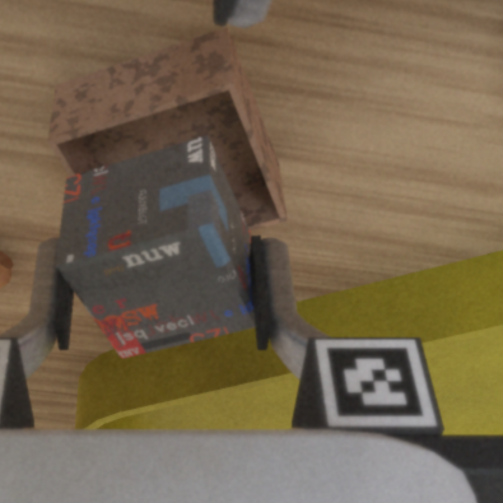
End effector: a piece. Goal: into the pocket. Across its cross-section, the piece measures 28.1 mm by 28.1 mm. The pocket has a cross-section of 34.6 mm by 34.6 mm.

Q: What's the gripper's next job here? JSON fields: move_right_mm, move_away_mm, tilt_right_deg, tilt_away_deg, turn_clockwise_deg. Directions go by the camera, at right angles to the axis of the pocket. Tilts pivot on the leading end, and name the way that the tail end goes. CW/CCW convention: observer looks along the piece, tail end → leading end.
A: {"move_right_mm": 2.0, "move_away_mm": -1.0, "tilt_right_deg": 0, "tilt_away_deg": 0, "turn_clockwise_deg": 0}

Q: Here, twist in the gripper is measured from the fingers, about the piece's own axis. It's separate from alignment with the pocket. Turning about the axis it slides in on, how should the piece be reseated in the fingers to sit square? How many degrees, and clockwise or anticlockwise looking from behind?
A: 21.2 degrees clockwise

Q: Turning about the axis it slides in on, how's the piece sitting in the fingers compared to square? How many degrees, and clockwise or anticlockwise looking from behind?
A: 21.2 degrees anticlockwise

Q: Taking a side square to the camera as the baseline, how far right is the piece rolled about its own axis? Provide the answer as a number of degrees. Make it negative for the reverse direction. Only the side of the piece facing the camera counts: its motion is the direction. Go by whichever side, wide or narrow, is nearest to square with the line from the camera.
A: -21.2

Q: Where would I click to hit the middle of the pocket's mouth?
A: [173, 182]

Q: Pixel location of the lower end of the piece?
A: [162, 205]

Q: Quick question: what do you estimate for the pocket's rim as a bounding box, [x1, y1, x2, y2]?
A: [56, 89, 280, 259]

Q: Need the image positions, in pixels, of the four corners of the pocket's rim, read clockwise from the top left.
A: [56, 144], [228, 89], [280, 218], [126, 259]

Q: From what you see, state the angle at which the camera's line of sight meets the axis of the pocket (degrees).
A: 41.8 deg

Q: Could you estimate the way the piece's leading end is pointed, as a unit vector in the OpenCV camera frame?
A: [0.00, -0.73, 0.69]

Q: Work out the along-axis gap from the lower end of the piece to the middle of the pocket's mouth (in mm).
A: 5.4 mm

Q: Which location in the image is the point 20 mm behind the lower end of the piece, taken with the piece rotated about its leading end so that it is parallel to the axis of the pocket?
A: [163, 281]

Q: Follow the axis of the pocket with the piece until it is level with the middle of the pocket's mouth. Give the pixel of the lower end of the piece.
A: [162, 186]
